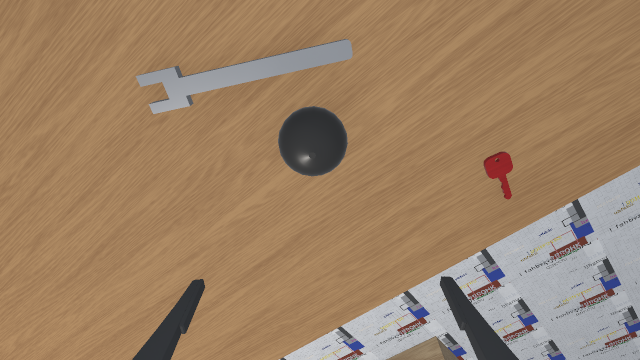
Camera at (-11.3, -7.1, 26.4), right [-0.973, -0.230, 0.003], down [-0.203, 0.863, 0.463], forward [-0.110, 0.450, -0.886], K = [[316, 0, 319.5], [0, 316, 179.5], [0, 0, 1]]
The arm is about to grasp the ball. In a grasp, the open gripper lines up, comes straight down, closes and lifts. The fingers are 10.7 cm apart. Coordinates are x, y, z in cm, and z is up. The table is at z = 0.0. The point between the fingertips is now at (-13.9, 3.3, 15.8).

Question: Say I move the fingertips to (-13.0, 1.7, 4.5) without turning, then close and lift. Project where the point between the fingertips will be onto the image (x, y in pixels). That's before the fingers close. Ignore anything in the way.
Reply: (314, 151)

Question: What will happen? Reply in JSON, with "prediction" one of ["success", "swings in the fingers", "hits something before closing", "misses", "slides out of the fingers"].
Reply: {"prediction": "slides out of the fingers"}

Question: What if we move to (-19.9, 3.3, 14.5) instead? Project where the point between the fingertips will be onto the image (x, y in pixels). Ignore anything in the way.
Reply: (436, 282)

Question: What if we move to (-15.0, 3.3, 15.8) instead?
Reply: (345, 285)

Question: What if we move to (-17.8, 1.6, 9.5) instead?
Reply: (389, 196)
